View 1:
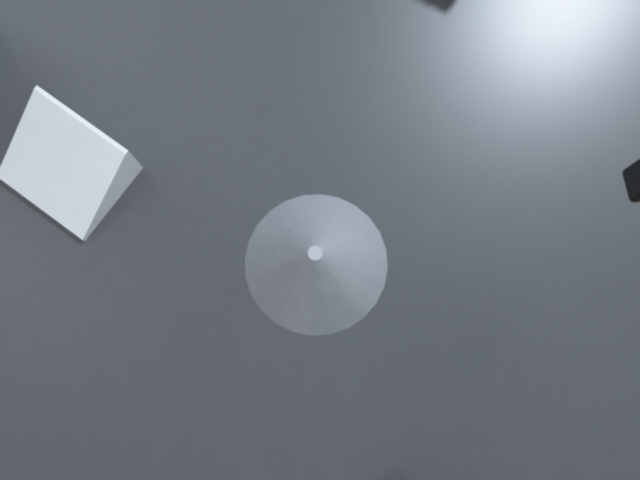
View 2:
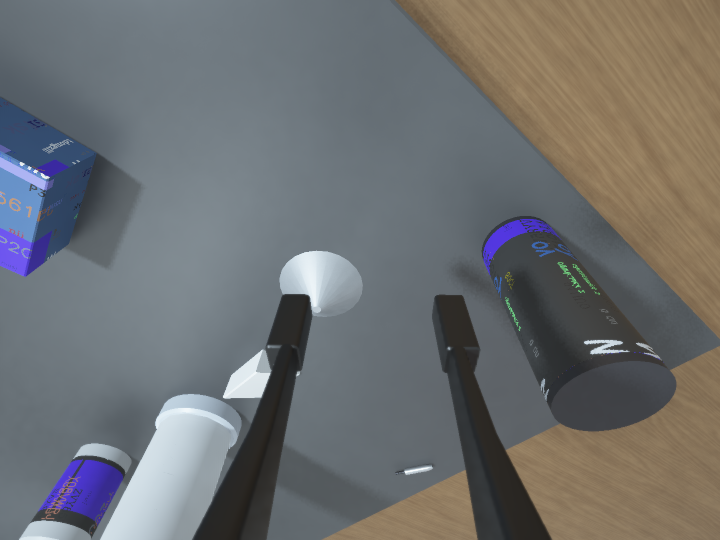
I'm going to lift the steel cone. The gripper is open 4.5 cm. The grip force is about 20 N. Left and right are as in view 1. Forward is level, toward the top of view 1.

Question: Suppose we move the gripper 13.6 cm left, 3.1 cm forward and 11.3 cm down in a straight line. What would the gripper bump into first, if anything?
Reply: Nothing
